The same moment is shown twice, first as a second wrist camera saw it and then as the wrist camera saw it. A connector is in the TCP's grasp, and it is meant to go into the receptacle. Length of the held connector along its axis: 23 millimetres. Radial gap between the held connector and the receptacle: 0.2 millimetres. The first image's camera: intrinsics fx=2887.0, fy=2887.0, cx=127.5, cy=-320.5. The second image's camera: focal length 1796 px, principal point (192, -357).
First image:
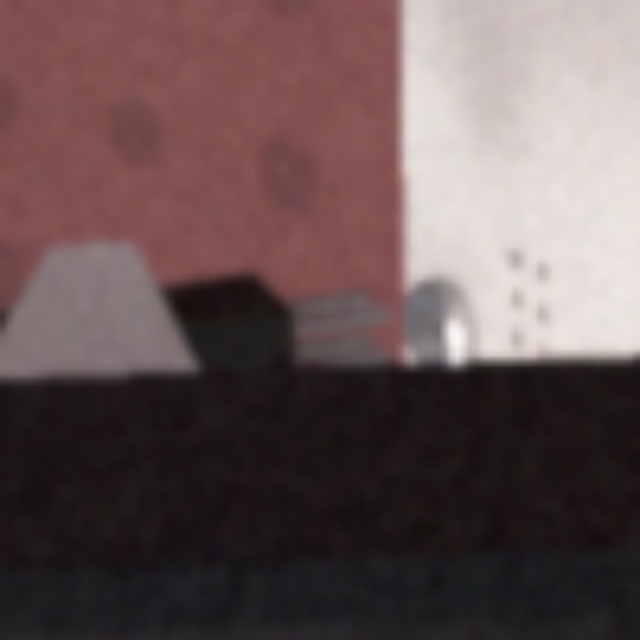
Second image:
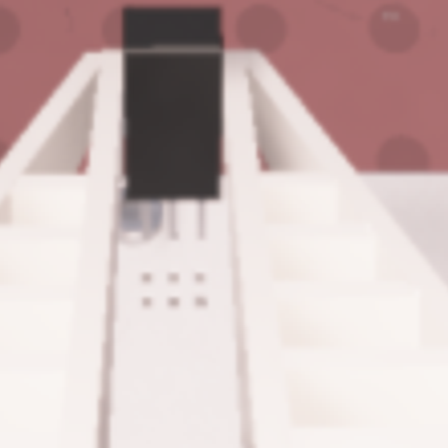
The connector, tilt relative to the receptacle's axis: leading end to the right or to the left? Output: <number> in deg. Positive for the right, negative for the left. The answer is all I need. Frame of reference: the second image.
0
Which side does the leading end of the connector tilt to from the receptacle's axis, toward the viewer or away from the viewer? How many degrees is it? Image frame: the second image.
12° toward
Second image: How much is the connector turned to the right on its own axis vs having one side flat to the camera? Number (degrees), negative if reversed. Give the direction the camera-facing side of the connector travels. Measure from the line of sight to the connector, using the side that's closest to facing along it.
0
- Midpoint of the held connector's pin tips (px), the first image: (378, 347)
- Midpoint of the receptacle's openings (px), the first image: (527, 305)
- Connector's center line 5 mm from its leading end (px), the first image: (294, 360)
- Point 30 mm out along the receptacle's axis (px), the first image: (68, 431)
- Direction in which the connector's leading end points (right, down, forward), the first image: [0.96, -0.09, 0.28]
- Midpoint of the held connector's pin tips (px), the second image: (173, 227)
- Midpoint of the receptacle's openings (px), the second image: (174, 288)
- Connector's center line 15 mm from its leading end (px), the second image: (173, 100)
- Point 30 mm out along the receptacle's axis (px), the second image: (173, 94)
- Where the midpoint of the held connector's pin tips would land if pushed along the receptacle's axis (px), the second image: (174, 289)
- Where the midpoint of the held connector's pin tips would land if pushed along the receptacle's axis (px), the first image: (527, 306)
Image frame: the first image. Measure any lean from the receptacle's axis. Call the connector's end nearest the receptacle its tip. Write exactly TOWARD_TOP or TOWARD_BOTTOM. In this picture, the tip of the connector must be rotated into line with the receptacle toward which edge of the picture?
TOWARD_TOP
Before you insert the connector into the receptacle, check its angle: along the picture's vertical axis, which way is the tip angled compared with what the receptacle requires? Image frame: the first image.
Down
